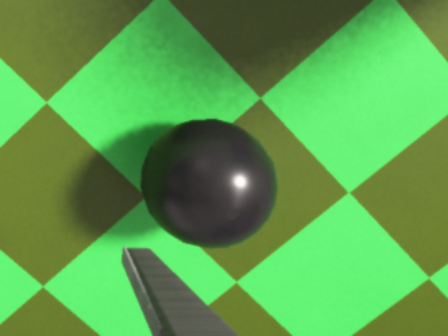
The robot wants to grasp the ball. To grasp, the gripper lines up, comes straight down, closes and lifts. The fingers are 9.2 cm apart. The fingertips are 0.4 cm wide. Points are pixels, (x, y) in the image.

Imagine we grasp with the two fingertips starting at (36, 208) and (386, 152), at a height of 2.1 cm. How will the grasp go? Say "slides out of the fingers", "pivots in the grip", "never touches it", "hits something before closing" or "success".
success
